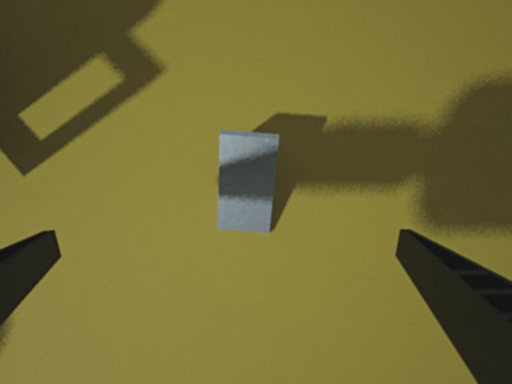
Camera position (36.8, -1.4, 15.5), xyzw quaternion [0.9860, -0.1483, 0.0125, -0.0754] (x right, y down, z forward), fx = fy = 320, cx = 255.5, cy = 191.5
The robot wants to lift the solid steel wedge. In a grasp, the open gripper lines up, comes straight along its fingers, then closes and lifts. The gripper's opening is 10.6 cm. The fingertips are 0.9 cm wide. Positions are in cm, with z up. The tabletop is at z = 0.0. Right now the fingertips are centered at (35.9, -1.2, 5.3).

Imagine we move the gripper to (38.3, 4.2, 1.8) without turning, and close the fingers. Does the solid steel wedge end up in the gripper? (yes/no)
no

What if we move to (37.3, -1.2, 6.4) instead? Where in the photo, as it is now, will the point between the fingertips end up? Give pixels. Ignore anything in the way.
(270, 231)

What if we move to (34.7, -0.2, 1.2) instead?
(201, 229)
